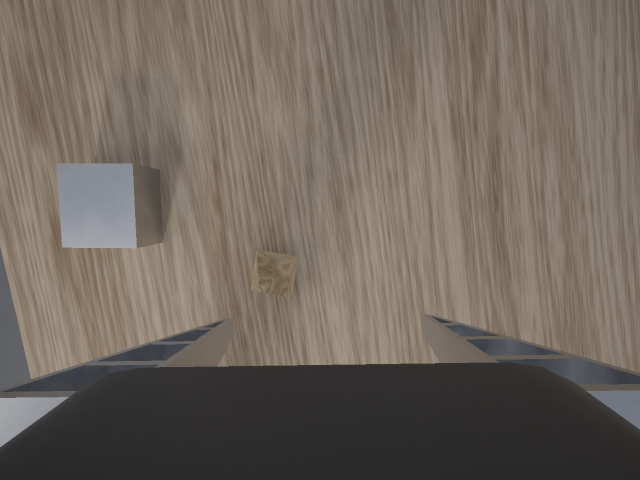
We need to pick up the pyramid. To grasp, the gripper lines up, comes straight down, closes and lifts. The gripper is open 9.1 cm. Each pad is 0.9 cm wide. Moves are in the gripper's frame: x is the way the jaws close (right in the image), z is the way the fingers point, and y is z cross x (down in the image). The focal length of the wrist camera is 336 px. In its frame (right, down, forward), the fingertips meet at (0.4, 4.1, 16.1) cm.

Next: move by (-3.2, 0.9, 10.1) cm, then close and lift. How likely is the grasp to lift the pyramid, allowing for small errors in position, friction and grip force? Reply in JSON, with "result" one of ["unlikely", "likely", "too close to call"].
{"result": "likely"}

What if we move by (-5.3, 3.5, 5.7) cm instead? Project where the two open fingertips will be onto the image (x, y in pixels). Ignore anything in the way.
(182, 348) and (318, 346)
